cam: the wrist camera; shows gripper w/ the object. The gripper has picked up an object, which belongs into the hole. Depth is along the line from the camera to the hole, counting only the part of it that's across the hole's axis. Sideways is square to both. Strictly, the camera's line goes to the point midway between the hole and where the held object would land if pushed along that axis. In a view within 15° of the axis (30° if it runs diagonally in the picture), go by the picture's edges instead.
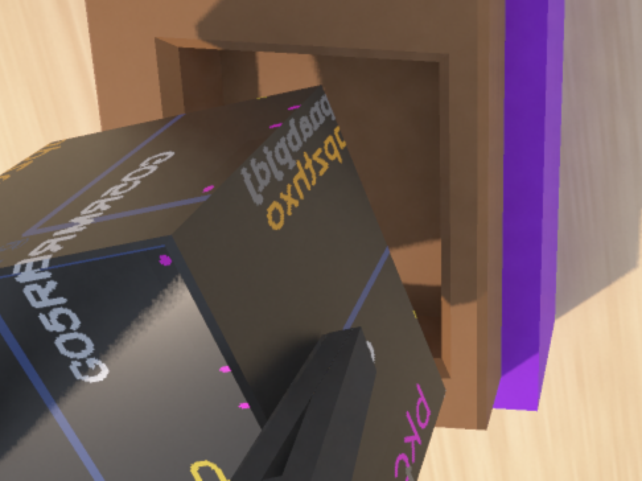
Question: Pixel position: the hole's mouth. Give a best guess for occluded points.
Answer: (310, 217)
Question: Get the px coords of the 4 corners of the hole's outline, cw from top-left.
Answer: (169, 50), (435, 66), (438, 367), (200, 352)
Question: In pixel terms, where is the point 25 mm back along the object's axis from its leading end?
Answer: (136, 437)
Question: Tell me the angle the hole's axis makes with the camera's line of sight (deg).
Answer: 37.9°
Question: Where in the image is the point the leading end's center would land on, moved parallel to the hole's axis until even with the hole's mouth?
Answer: (307, 219)
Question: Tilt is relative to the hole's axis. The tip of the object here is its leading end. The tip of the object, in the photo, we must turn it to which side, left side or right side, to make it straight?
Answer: right
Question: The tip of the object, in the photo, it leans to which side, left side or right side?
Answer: left
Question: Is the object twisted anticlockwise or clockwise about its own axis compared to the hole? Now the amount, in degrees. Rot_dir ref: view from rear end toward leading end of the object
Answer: anticlockwise, 16.1°
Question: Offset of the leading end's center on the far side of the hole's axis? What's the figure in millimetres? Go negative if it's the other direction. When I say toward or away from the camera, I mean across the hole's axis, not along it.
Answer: 0.6
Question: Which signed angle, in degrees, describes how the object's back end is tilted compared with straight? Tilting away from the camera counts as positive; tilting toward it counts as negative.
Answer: +4.2°
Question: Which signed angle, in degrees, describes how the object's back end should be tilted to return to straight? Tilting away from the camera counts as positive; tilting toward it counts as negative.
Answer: -4.2°
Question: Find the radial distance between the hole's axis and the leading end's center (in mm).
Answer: 0.6 mm
